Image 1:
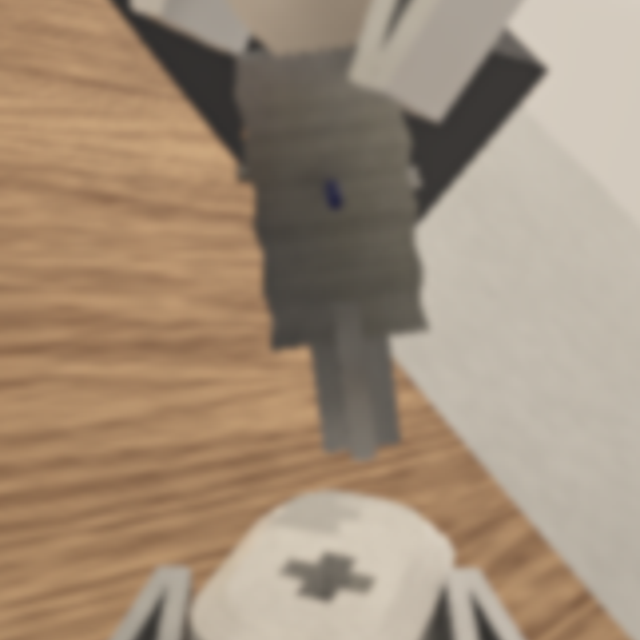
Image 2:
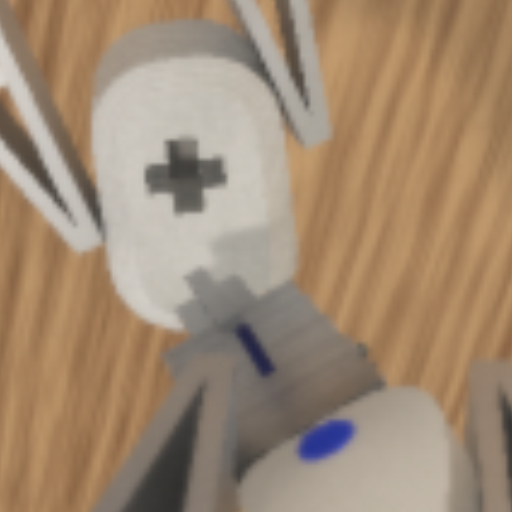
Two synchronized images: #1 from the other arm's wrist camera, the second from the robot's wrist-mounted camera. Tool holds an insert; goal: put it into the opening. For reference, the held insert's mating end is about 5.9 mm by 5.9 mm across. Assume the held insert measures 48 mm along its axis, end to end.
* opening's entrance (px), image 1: (327, 576)
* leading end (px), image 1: (361, 444)
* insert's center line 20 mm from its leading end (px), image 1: (331, 195)
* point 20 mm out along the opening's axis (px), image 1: (349, 323)
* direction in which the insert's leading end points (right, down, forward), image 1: [0.12, 0.98, 0.14]
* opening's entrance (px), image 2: (185, 176)
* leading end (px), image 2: (209, 299)
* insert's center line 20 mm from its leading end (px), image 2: (275, 385)
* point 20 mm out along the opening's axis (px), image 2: (199, 266)
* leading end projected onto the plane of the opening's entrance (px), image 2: (203, 266)
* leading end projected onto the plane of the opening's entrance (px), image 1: (354, 522)
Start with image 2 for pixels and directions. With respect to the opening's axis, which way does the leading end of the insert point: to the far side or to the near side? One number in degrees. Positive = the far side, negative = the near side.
4
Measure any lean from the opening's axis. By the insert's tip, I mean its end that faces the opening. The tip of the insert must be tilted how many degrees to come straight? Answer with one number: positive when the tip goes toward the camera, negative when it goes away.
+4°
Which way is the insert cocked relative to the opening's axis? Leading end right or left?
left
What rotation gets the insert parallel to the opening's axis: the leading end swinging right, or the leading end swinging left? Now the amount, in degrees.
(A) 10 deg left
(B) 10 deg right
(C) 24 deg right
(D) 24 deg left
B
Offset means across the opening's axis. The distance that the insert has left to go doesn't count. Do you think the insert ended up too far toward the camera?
No
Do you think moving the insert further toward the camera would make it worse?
No
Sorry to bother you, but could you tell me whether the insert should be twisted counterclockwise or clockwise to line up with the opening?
Clockwise
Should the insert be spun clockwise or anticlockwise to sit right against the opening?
clockwise
